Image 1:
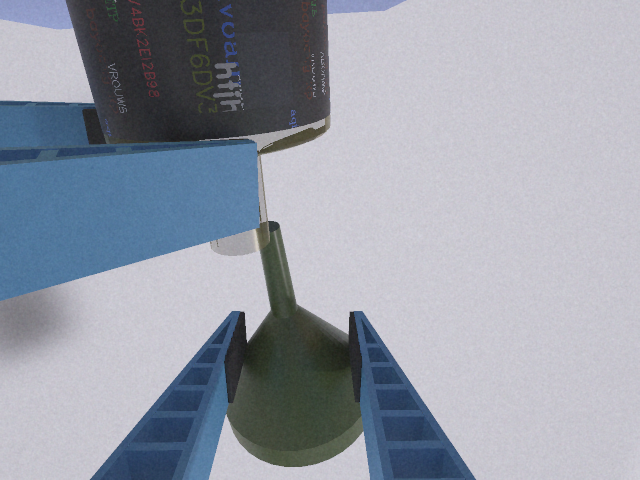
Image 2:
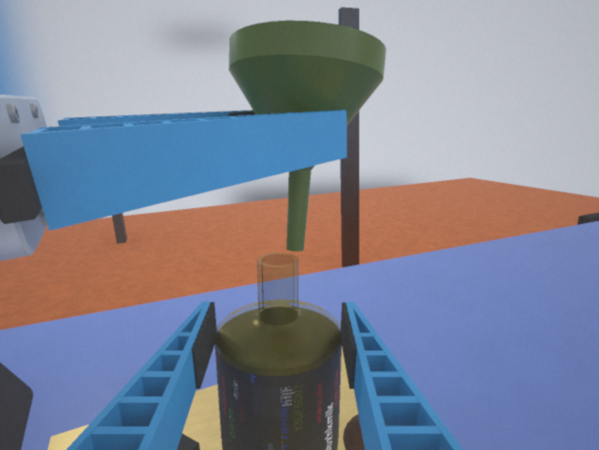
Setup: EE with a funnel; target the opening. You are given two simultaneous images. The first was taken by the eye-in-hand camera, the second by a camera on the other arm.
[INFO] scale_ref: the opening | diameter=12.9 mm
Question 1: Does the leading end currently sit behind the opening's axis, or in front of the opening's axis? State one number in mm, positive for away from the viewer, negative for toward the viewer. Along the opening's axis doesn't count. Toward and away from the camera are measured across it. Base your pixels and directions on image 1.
9

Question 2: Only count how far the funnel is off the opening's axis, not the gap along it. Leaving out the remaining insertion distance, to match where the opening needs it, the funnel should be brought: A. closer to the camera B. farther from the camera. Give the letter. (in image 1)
A

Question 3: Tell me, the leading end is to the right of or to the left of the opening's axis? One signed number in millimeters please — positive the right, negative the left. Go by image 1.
8

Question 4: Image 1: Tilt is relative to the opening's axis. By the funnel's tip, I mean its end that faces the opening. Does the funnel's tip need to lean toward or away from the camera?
It needs to lean away from the camera.

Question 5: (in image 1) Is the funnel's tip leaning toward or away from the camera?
It's leaning toward the camera.

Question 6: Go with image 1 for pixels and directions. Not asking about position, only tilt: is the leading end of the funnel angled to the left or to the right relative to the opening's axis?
left

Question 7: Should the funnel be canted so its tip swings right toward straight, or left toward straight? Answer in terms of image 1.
Right

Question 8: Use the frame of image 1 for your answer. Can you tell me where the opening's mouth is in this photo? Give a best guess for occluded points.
[240, 241]

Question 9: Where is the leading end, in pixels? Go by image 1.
[267, 227]

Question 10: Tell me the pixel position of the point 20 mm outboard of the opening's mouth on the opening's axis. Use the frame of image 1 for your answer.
[249, 300]

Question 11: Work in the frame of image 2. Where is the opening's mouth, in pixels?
[277, 259]

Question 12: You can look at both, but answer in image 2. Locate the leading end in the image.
[295, 249]

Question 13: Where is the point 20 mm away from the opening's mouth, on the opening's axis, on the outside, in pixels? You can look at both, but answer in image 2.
[276, 210]

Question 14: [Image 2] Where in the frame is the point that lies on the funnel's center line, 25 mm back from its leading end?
[298, 190]

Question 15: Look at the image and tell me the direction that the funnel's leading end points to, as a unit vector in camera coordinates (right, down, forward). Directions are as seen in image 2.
[-0.06, 0.98, 0.16]

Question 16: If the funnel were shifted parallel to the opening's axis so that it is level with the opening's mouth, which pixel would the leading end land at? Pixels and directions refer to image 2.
[295, 250]

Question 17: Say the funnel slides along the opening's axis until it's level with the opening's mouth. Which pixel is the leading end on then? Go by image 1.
[267, 225]

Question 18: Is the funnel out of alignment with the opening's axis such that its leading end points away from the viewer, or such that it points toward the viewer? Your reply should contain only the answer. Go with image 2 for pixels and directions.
toward

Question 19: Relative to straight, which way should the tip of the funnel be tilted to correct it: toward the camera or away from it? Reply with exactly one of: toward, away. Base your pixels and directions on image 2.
away
